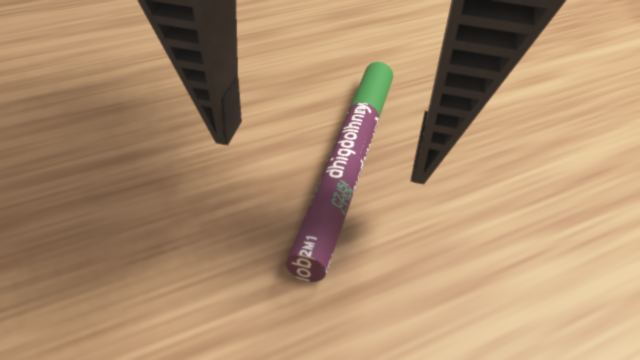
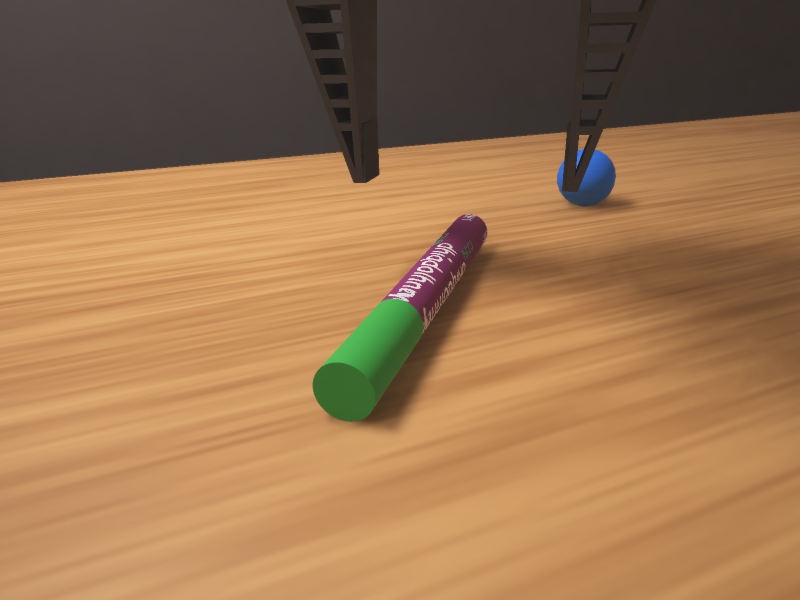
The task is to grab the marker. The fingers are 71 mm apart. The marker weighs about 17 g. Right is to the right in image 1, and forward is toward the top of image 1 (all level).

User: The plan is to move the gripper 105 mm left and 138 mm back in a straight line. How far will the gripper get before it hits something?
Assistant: All the way
